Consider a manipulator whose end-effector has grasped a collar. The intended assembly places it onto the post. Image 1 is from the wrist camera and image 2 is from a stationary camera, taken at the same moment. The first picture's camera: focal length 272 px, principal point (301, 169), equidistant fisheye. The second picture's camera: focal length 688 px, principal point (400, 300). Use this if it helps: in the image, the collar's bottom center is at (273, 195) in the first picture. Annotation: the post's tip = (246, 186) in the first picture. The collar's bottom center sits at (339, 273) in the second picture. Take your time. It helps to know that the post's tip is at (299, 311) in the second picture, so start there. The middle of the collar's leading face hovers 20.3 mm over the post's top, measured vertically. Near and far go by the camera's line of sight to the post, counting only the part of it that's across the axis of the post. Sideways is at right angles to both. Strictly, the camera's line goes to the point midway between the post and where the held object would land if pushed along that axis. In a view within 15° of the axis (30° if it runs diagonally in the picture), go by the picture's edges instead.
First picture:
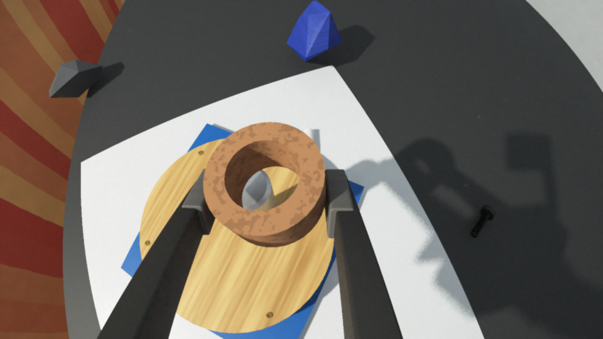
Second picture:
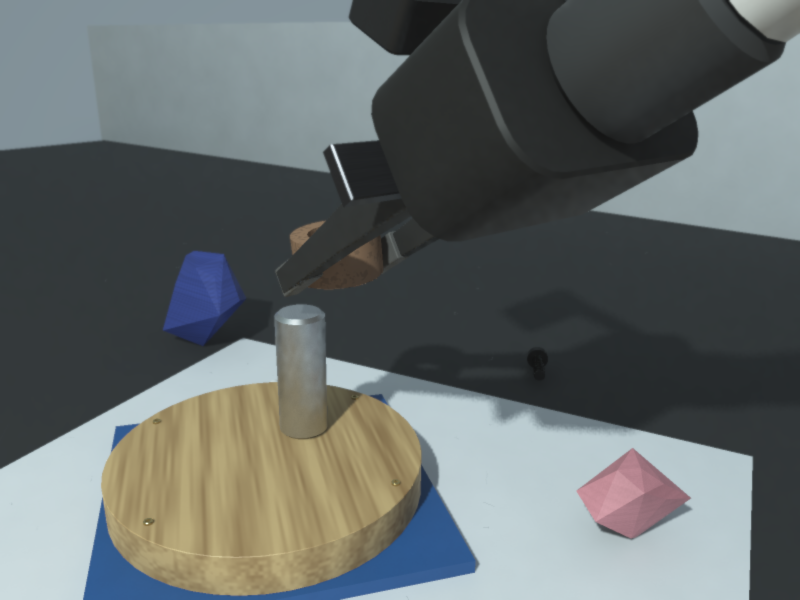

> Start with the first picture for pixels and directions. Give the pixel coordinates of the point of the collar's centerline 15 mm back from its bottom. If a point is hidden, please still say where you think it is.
(265, 181)
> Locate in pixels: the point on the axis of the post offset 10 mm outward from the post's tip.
(242, 178)
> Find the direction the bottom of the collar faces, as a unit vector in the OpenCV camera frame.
[0.10, 0.44, 0.89]
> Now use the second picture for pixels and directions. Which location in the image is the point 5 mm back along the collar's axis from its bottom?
(338, 263)
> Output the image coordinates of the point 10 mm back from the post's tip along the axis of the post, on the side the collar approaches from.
(298, 293)
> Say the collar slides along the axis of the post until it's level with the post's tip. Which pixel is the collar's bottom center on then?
(340, 311)
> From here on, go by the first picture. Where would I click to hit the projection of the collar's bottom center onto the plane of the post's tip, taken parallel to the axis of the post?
(277, 209)
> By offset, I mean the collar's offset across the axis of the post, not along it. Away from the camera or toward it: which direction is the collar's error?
Toward the camera.
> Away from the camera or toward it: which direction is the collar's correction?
Away from the camera.
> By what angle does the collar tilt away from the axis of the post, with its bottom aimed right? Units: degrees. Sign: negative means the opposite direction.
5
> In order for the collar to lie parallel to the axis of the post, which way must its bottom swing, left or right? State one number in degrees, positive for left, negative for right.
5
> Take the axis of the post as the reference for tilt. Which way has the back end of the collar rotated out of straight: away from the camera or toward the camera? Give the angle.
Away from the camera, 3°
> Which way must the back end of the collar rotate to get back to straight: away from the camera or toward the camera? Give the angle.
Toward the camera, 3°
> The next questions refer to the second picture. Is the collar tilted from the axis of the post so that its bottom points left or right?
right
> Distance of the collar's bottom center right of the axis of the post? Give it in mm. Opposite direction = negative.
20.4
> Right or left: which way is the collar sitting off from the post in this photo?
right
